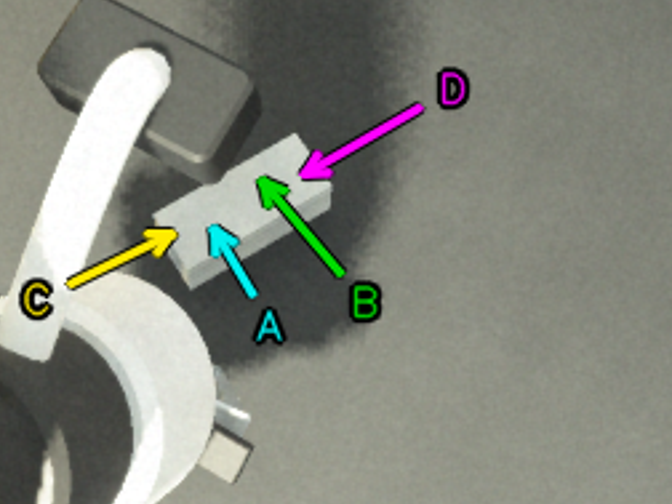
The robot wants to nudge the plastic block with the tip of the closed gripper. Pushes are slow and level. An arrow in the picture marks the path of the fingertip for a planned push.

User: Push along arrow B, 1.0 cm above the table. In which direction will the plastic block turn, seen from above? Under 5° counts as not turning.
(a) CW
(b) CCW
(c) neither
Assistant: b
